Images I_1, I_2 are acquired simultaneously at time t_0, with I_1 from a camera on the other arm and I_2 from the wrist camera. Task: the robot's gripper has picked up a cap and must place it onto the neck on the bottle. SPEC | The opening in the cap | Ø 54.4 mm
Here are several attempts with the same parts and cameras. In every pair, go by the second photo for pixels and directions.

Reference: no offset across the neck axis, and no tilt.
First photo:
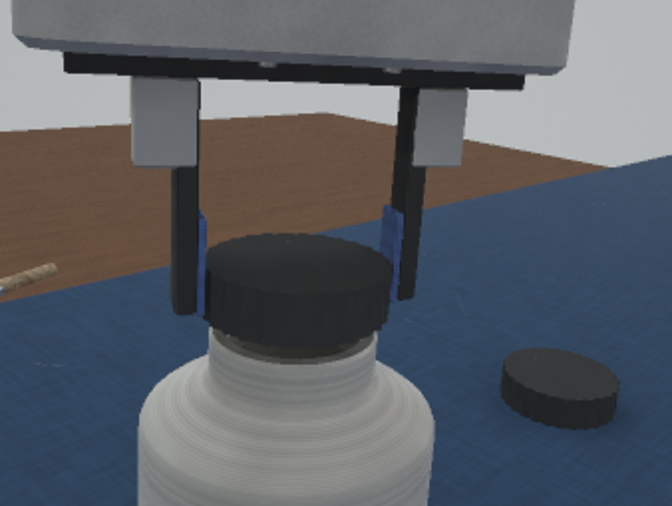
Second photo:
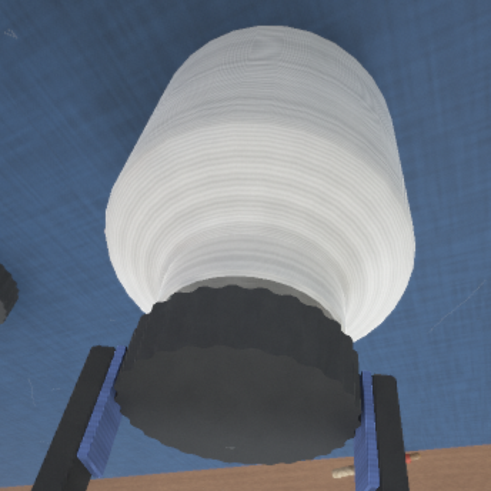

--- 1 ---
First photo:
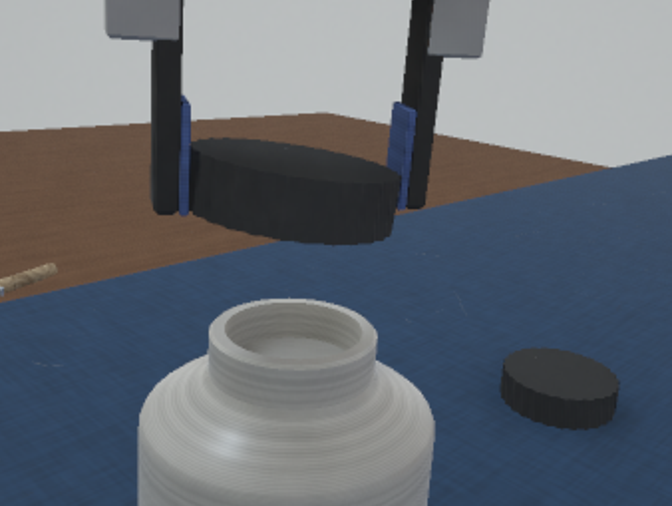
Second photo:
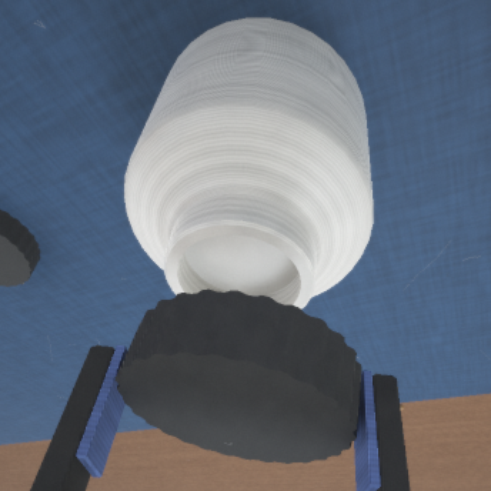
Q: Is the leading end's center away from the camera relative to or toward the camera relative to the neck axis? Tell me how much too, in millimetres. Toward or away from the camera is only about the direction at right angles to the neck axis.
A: Toward, 15.9 mm
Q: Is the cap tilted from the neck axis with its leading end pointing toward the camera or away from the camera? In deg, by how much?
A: Toward, 1 degree
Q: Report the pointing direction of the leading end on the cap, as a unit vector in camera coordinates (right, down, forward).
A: [0.19, -0.82, 0.54]

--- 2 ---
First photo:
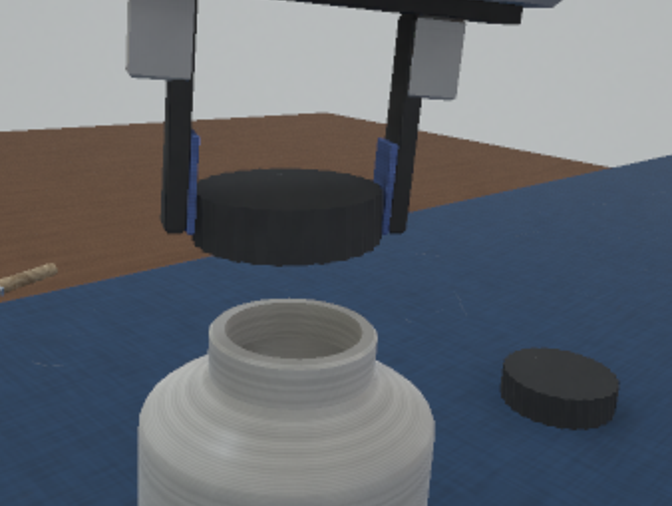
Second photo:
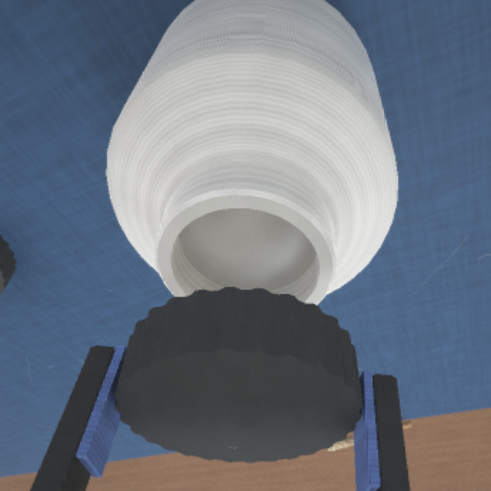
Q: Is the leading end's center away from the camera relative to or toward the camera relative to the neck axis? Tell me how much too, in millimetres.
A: Away, 5.9 mm
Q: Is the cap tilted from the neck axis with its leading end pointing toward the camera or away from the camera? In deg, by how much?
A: Toward, 1 degree
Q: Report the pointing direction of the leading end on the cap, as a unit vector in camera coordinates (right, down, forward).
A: [0.01, -0.81, 0.59]

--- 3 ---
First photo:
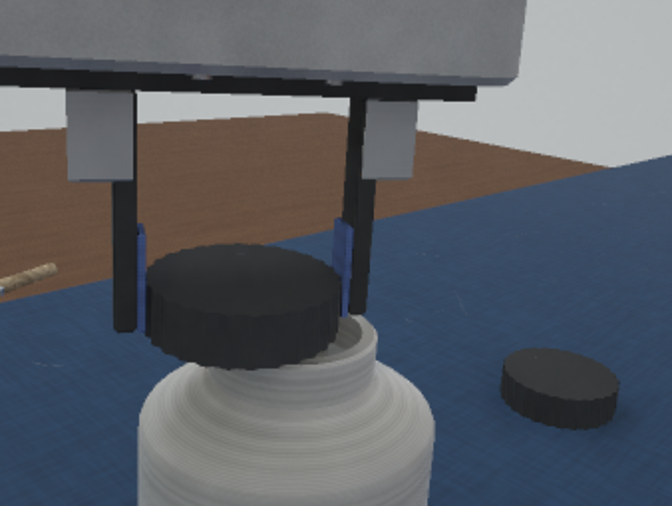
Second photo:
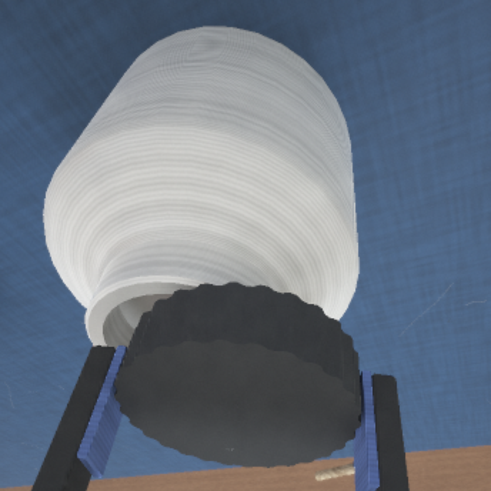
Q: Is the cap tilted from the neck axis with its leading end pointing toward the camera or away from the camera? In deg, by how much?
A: Away, 2 degrees
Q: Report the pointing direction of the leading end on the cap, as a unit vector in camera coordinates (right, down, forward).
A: [0.09, -0.78, 0.62]
